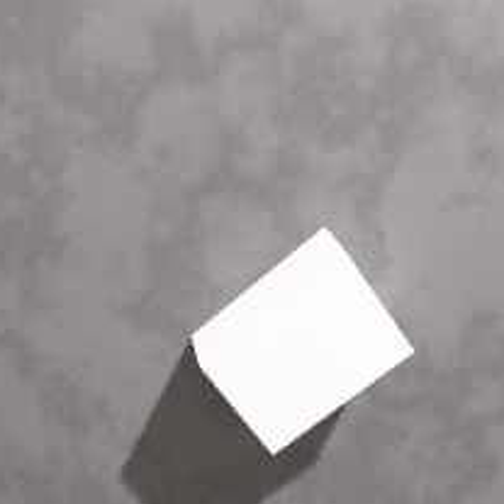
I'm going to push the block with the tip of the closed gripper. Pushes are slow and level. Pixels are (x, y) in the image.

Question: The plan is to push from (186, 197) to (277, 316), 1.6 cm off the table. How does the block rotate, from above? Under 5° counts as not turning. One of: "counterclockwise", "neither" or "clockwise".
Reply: neither
